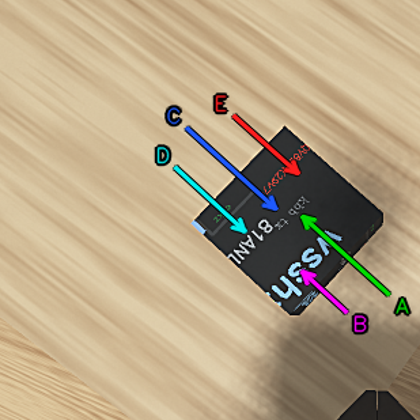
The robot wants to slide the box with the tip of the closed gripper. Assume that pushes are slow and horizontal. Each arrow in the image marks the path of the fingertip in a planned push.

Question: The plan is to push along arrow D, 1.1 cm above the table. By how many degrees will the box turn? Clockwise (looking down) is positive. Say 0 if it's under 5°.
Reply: -32
